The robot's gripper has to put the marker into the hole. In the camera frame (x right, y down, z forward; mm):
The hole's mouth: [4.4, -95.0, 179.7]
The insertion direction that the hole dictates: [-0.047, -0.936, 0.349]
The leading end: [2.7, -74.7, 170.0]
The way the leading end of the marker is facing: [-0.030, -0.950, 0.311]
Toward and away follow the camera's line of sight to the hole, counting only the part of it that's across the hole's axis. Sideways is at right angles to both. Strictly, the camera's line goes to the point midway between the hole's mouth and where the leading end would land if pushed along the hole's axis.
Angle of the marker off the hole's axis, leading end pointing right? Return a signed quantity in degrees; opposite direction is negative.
+1
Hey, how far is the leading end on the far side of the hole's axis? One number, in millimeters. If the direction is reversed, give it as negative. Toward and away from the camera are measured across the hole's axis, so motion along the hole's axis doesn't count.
-2.1
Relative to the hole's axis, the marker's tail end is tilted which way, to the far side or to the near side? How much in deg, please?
far side, 2°
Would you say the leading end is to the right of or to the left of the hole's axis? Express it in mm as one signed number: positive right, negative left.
-2.5
